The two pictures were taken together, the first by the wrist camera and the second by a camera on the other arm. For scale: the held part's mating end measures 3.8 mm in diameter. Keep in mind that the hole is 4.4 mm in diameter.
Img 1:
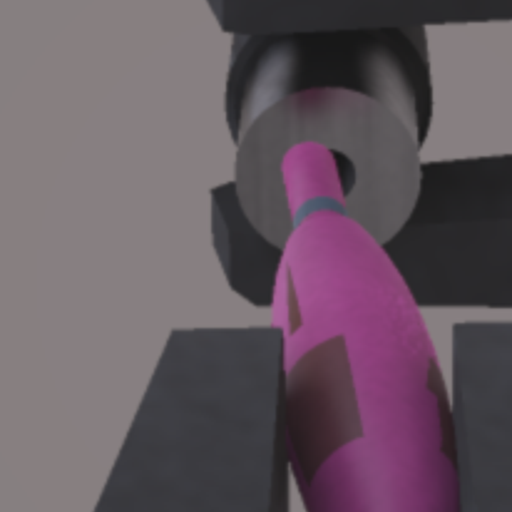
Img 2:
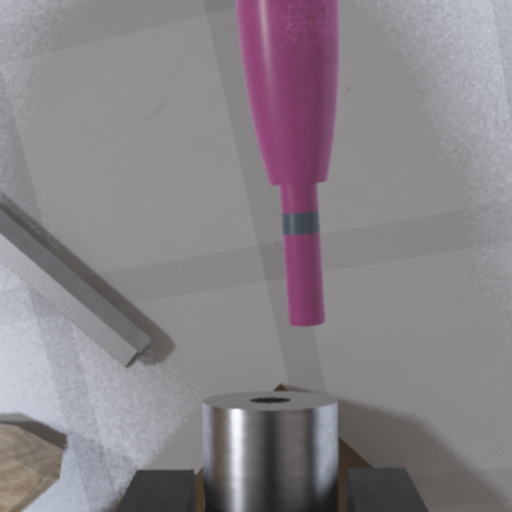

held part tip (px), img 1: [308, 165]
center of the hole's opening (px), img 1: [327, 175]
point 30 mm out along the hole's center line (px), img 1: [324, 344]
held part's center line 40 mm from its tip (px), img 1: [373, 451]
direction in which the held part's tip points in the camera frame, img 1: [-0.10, -0.46, 0.88]
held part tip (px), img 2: [307, 323]
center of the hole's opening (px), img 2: [270, 400]
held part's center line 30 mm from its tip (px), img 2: [288, 24]
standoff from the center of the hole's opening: 8 mm
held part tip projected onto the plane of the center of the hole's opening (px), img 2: [307, 398]
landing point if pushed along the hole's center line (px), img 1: [309, 127]
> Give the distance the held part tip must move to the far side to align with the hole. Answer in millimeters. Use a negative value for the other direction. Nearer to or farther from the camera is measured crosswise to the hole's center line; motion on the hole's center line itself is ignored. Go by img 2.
-1
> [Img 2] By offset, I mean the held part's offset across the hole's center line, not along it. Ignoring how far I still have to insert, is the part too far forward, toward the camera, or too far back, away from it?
It's too far back.
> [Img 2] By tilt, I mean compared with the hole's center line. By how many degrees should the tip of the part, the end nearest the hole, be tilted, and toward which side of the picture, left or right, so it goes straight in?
3.3° to the left
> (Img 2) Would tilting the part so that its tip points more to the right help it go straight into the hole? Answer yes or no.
no
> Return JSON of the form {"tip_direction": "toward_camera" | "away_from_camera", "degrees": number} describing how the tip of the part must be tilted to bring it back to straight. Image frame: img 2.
{"tip_direction": "toward_camera", "degrees": 6.2}
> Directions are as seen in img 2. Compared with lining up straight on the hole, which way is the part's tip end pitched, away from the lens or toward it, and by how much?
Away from the lens, 6.2°
